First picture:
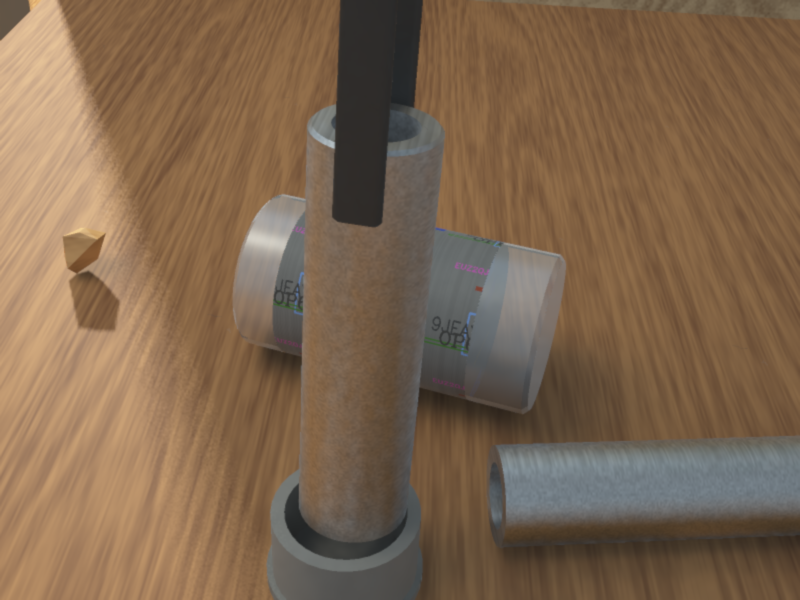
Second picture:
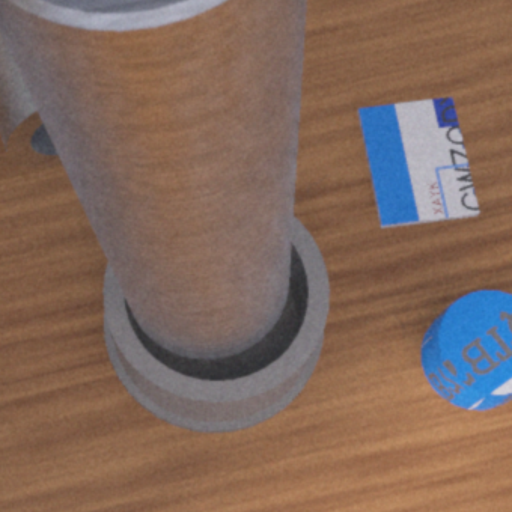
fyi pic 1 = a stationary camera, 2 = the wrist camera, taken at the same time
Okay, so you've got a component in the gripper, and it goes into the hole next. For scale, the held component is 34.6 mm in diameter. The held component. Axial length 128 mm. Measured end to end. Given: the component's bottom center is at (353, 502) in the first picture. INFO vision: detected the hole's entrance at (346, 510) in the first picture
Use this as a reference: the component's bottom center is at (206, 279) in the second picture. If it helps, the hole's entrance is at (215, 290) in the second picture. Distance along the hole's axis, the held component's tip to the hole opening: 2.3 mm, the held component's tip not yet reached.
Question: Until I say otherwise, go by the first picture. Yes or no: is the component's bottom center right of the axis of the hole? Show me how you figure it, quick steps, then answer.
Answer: Bottom at (353, 502), hole at (346, 510)
Gap along the axis ≈ 2.3 mm
Pushed straight in, it lands at (352, 507)
Its miss has a component of 6.7 px right
Scale that way ≈ 3.12 px/mm
Offset = 6.7 / 3.12 = 2.1 mm
Final answer: Yes

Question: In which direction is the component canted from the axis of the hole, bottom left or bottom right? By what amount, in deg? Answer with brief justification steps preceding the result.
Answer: Bottom at (353, 502)
50 mm back along its center line: (360, 376)
If it were straight, that would be at (356, 383)
The difference has a component of 4.8 px right
At about 3.44 px/mm, that's 4.8 / 3.44 = 1.4 mm
Its top leans asin(1.4 / 50) = 2° that way, so its bottom points left
Final answer: Left, 2°

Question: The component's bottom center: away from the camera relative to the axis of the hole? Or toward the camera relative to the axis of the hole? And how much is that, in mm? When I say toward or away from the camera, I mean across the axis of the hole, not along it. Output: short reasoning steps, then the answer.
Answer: The first picture: bottom at (353, 502), hole at (346, 510)
The second picture: bottom at (206, 279), hole at (215, 290)
Let g be the gap along the axis, d the offset away from the first picture's camera, and s the offset to the right in the first picture
s ≈ 2.2 mm
In the first picture it looks 2.5 mm out along the axis: 0.67 g + 0.74 d = 2.5
In the second picture it looks -2.1 mm across the axis (right is positive): -0.92 d - 0.38 s = -2.1
Solving: g = 2.2 mm, d = 1.4 mm
Final answer: Away, 1.4 mm

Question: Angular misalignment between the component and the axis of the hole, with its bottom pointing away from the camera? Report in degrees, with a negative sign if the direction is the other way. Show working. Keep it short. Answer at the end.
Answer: If it were straight, the component would be seen about 42° from end-on
It's seen about 46° from end-on
Its top leans 46 - 42 = 4° away from the camera, so its bottom points toward the camera
Final answer: -4
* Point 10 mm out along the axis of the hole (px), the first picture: (346, 488)
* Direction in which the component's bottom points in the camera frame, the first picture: [-0.07, 0.85, 0.53]
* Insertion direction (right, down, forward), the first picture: [-0.05, 0.81, 0.59]
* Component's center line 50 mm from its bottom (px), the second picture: (189, 188)
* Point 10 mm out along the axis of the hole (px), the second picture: (217, 276)
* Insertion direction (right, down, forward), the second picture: [0.04, 0.30, 0.95]
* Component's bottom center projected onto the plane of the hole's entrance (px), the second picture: (206, 282)

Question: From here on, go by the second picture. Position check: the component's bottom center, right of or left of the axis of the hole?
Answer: Left

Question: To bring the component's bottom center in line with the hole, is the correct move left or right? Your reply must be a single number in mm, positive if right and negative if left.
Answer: 2.0

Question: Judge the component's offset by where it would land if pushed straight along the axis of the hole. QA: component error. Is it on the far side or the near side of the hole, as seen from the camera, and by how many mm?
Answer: Far side, 1.5 mm

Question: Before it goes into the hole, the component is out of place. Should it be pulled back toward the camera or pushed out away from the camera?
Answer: Pulled back
